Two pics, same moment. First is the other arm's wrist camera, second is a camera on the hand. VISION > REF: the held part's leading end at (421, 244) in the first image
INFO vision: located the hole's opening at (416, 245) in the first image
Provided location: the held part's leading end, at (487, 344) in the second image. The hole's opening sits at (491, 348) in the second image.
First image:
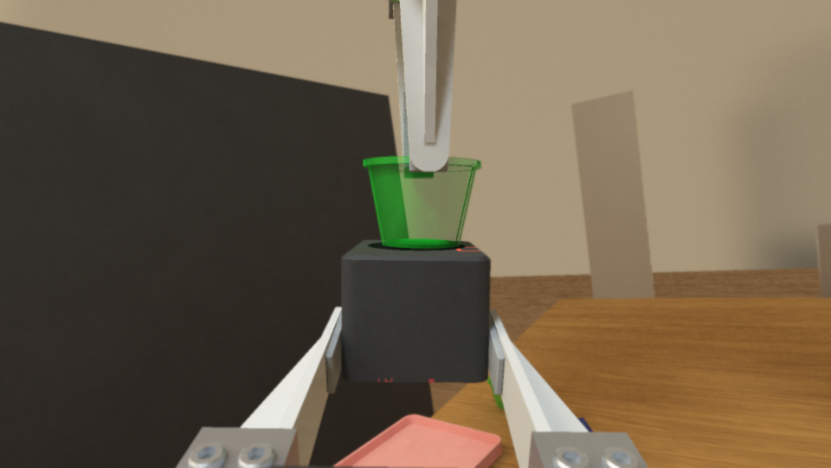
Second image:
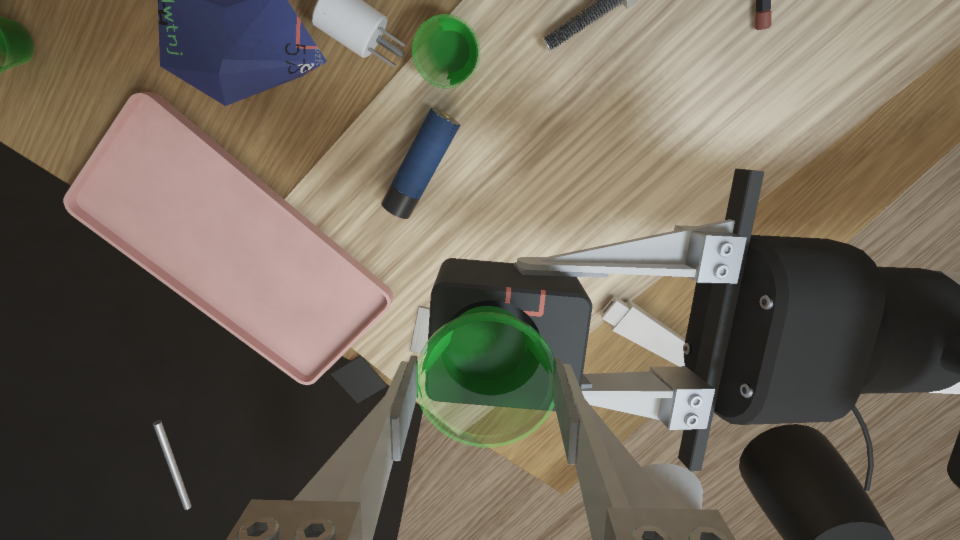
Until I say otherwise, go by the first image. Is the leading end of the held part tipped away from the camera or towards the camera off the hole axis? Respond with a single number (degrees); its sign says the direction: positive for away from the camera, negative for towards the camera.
-0.1
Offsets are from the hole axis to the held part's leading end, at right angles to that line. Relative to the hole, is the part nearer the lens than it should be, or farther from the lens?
Farther
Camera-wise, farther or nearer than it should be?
Farther
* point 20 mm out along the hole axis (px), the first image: (417, 184)
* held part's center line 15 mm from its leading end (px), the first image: (421, 199)
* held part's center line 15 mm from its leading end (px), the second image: (487, 364)
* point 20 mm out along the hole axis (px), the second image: (491, 376)
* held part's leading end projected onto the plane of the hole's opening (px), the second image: (487, 344)
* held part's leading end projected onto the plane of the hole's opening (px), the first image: (421, 245)
